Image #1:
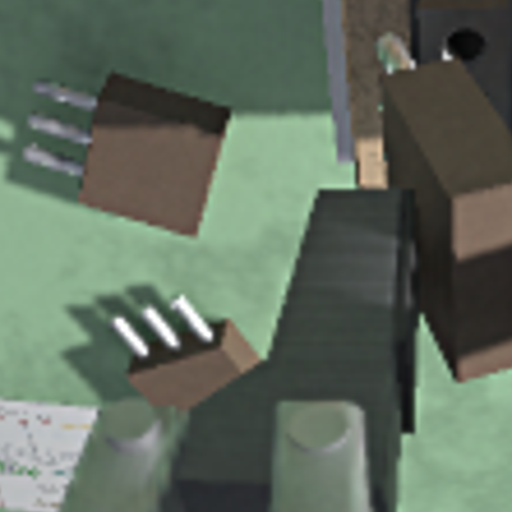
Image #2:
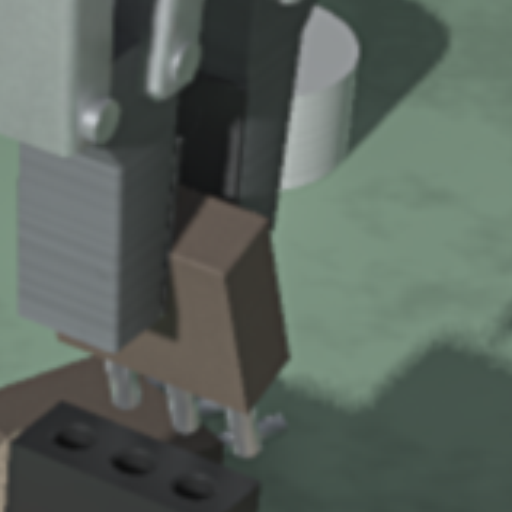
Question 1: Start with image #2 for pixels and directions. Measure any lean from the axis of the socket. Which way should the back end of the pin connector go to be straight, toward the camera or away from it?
Away from the camera, by 17.0°.

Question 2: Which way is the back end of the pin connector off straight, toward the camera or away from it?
Toward the camera, by 17.0°.

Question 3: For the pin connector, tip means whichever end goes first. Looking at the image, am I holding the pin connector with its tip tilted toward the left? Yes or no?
No

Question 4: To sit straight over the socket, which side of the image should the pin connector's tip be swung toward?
Left

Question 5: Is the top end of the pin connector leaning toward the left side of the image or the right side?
Left side

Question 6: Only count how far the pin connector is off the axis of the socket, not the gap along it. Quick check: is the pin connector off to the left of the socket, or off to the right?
It's off to the right.

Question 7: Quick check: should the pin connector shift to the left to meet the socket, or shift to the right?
It should shift to the left.

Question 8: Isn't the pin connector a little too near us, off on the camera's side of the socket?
No

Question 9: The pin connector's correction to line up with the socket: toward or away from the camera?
Toward
